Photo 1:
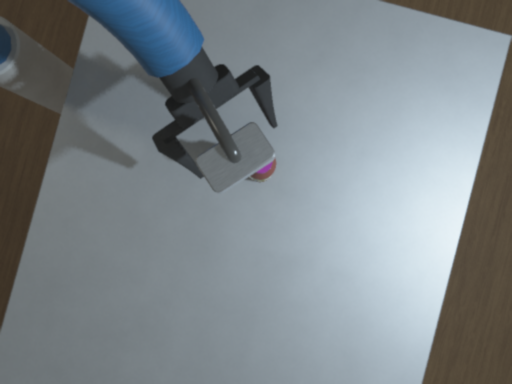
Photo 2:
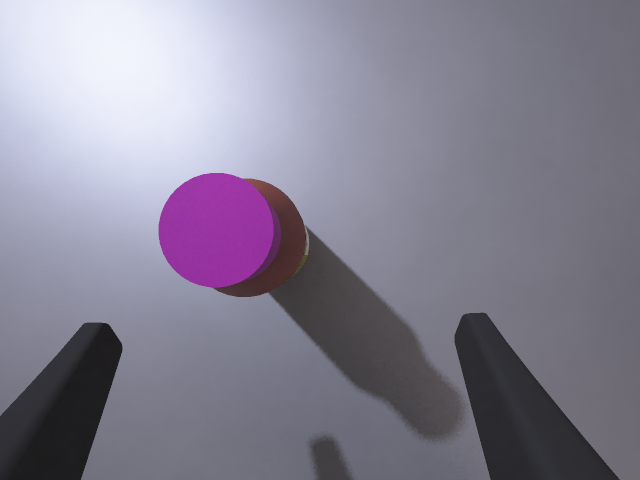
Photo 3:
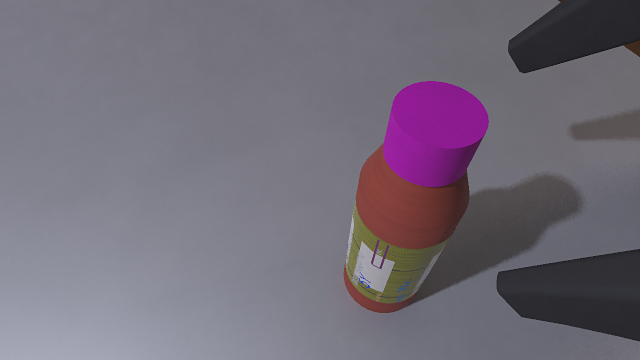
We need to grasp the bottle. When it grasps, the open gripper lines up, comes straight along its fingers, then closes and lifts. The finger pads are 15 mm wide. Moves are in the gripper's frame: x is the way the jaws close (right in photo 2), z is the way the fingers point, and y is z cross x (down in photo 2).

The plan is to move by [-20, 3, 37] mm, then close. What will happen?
It's held firmly, and lifts cleanly.

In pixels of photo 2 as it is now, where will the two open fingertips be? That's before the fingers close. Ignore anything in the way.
[103, 256] and [374, 249]

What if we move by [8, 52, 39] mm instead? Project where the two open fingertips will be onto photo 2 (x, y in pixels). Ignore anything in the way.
[205, 327] and [424, 321]

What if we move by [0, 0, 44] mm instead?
[158, 237] and [425, 230]
